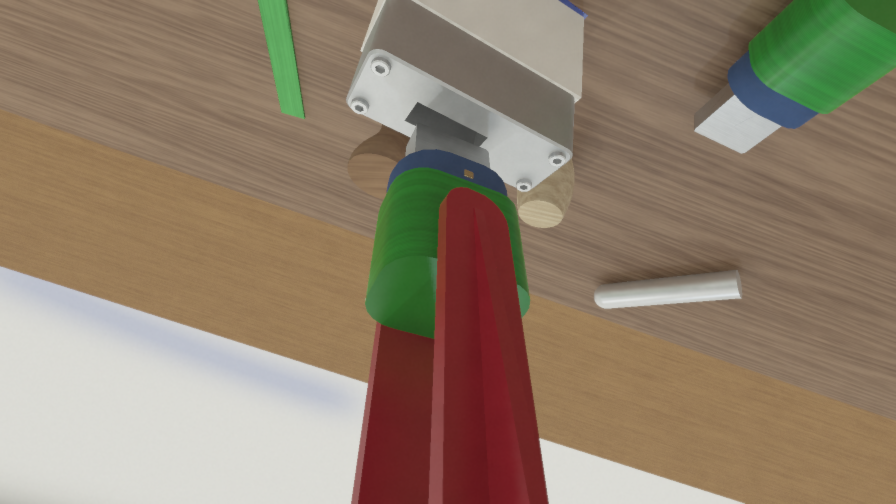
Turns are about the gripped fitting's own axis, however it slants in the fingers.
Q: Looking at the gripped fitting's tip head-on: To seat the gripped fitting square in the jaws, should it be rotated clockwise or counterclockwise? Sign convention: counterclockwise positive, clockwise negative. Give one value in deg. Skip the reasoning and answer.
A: 5
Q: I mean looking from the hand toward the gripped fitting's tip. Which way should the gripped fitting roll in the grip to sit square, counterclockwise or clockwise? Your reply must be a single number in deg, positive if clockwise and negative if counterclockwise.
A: 5
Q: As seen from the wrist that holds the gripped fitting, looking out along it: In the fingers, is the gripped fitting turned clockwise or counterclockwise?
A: counterclockwise
